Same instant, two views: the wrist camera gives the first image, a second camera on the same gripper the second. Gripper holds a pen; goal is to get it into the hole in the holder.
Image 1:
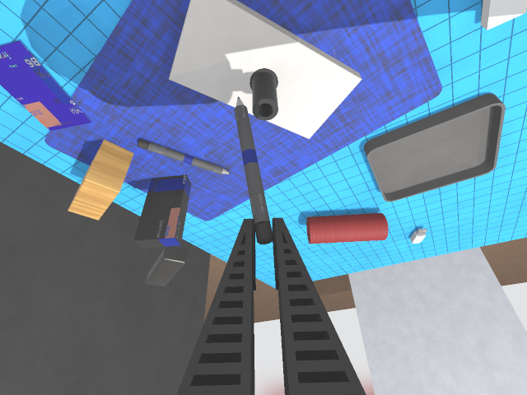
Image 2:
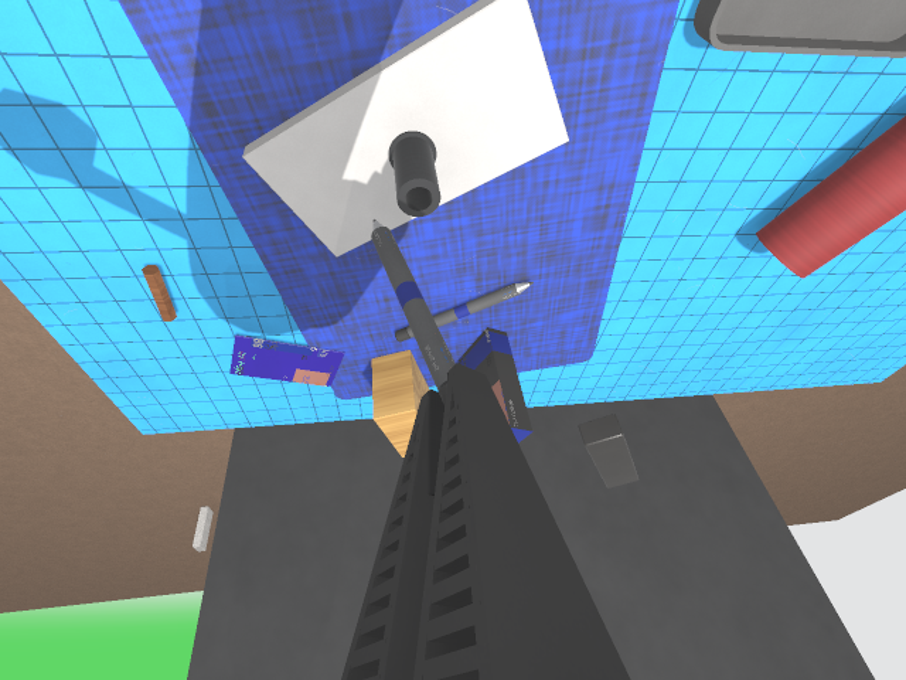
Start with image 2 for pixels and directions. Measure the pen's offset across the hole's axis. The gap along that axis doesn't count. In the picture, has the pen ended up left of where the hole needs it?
Yes
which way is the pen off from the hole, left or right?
left
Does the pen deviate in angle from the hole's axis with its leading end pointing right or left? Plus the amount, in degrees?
left, 13.9 degrees
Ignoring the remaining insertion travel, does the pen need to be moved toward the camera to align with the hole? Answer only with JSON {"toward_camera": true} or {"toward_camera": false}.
{"toward_camera": true}
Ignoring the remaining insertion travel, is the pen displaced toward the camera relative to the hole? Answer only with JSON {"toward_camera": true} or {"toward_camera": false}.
{"toward_camera": false}
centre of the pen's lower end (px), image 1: (238, 97)
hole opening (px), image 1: (265, 110)
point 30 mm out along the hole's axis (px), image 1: (266, 138)
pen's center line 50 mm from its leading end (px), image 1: (249, 157)
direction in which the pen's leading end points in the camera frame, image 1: [-0.17, -0.89, 0.43]
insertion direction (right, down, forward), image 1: [-0.01, -0.80, 0.60]
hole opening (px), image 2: (418, 199)
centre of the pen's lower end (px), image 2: (374, 219)
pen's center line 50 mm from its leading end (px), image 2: (409, 296)
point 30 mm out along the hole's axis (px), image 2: (425, 244)
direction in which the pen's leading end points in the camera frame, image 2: [-0.35, -0.71, 0.61]
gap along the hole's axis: 0 mm
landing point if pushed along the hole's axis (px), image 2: (374, 219)
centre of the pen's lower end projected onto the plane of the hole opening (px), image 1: (238, 96)
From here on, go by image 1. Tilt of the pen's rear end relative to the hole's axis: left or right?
right
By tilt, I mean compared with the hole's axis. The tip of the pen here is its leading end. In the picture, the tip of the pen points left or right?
left
